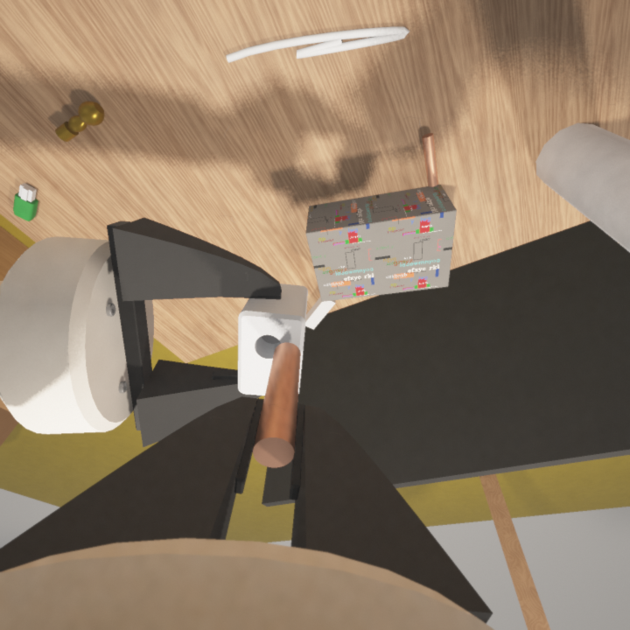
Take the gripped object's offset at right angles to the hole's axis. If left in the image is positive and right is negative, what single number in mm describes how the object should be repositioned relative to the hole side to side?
+8.1 mm
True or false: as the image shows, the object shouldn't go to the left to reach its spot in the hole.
False
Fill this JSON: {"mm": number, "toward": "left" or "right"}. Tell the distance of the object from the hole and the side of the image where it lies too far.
{"mm": 8.1, "toward": "right"}
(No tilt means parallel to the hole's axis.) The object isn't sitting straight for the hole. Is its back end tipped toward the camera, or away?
Away
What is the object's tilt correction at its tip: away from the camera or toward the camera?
The tip needs 2° away from the camera.
